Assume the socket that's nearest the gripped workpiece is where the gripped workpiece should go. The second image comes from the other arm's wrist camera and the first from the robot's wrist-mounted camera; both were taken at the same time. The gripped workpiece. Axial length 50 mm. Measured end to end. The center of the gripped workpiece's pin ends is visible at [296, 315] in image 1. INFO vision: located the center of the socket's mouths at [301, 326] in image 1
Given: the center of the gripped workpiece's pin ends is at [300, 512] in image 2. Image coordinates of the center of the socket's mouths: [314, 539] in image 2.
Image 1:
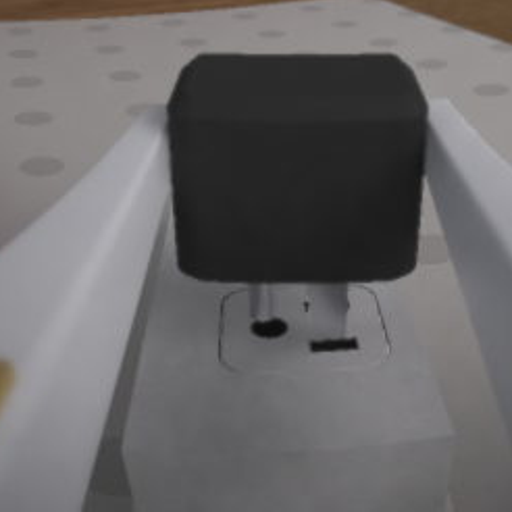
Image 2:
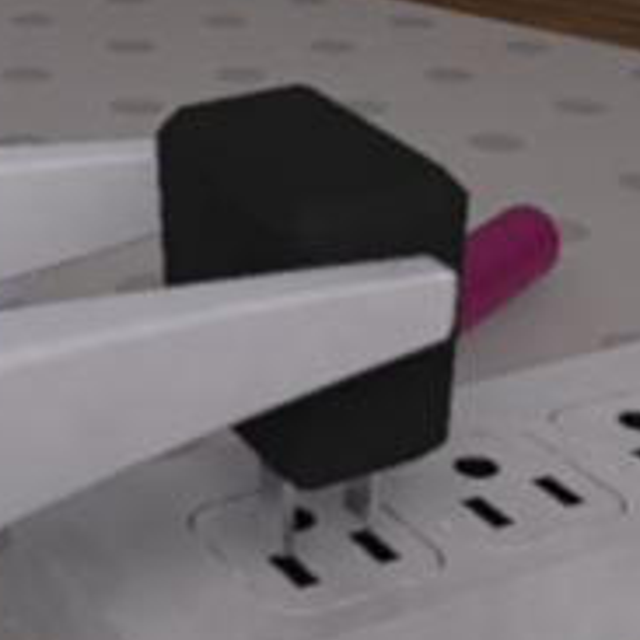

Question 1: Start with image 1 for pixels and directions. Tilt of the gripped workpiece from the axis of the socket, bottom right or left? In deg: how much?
Left, 1°
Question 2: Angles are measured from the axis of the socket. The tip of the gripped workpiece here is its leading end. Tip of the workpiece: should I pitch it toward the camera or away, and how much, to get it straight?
Toward, 4°
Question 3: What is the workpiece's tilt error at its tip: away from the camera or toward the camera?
The tip is off by 4° away from the camera.
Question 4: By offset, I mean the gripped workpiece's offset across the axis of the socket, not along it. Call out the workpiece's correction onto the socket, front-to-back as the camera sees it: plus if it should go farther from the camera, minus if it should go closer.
+2 mm
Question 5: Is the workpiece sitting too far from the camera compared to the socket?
No
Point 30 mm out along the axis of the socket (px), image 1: [298, 194]
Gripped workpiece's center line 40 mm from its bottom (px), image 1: [297, 130]
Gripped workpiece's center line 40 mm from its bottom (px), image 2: [303, 223]
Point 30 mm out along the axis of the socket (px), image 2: [328, 332]
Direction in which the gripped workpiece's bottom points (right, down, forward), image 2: [0.02, 0.76, 0.65]
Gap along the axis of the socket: 4 mm
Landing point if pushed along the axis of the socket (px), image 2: [299, 538]
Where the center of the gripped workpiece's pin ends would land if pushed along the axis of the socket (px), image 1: [296, 332]
